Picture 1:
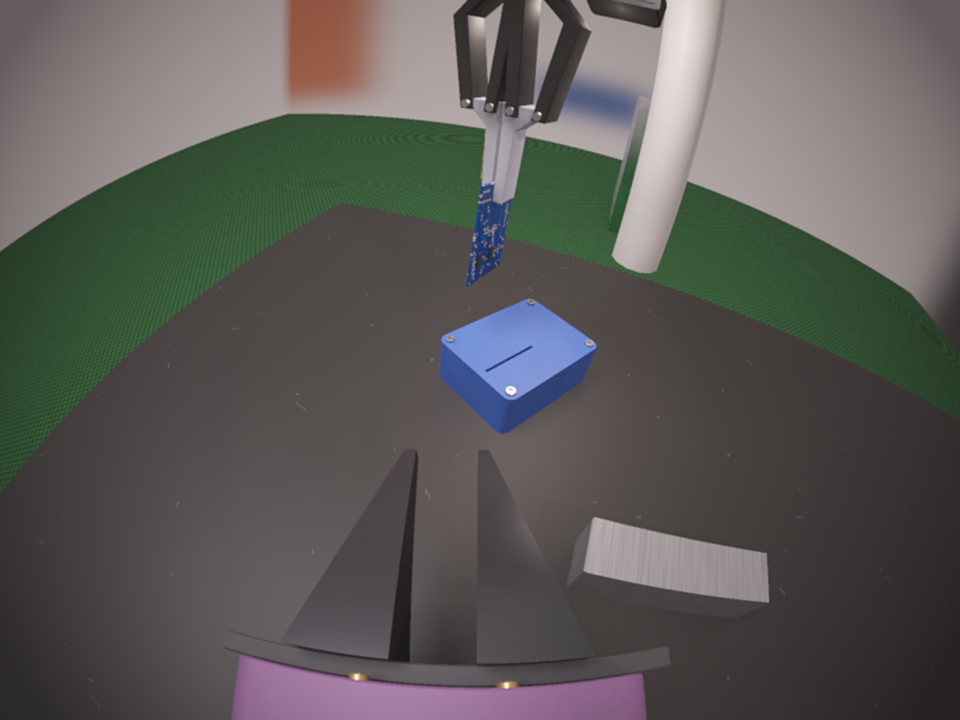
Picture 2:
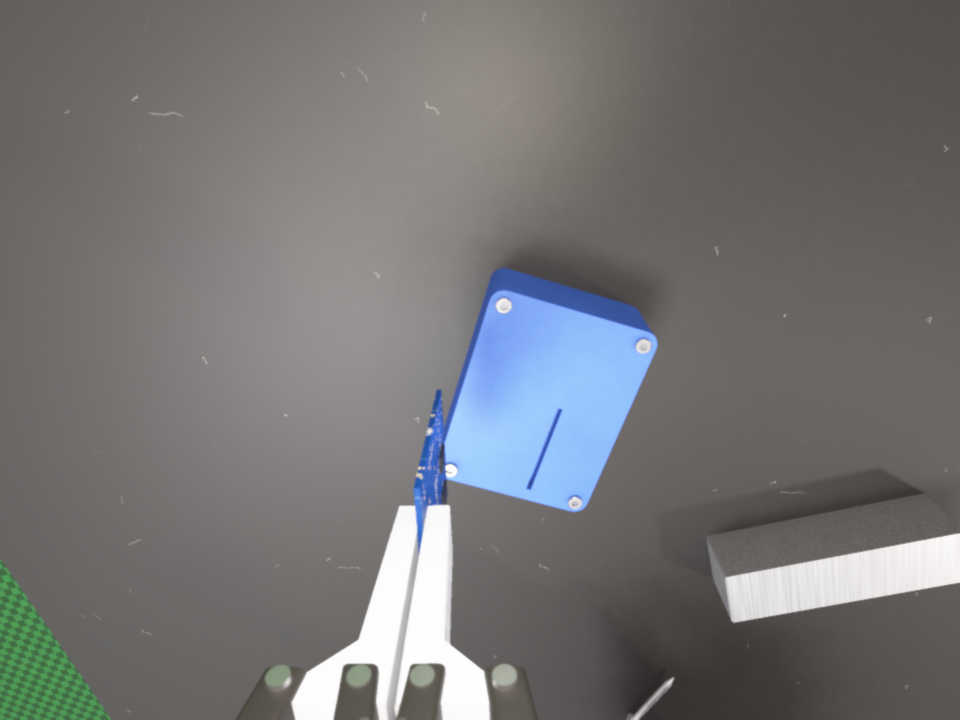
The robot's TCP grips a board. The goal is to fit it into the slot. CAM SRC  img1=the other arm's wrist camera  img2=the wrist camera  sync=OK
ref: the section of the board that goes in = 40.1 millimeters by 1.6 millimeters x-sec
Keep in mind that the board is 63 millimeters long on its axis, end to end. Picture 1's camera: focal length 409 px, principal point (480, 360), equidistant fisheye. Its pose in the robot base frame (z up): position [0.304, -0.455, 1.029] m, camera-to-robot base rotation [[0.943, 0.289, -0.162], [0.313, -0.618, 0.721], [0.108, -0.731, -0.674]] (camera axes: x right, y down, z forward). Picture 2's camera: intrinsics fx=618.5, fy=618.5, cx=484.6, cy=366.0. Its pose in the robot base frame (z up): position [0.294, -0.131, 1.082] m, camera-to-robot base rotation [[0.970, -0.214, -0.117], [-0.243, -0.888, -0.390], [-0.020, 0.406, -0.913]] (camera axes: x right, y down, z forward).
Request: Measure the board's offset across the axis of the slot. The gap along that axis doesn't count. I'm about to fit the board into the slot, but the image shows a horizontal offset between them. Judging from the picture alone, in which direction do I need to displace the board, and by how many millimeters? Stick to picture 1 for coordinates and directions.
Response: Right, 25.0 mm.

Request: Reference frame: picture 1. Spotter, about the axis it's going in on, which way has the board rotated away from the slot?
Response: Counterclockwise

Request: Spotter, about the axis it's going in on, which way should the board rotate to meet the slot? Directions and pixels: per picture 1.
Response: Clockwise

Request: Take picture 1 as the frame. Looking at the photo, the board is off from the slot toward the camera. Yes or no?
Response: No

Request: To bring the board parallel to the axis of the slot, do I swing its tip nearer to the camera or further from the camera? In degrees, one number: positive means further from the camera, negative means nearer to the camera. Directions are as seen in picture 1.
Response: +3

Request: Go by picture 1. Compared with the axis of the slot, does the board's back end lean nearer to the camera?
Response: No

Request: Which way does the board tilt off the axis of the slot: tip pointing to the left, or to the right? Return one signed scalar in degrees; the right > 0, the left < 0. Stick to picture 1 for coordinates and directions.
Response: -2

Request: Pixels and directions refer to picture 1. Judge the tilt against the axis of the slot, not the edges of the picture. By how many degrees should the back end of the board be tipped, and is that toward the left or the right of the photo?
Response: 2°, toward the left.
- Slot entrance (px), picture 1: (510, 358)
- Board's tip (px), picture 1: (483, 275)
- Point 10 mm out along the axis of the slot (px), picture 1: (512, 345)
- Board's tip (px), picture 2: (442, 442)
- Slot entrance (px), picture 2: (543, 450)
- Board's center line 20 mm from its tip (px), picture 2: (437, 471)
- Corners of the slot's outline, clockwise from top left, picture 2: (557, 408), (562, 409), (530, 490), (526, 488)
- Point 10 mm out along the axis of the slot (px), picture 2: (545, 463)
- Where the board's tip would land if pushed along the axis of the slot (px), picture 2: (449, 399)
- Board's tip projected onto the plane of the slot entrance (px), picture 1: (478, 316)

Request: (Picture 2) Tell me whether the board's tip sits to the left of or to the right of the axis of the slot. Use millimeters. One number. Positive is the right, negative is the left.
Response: -38.3
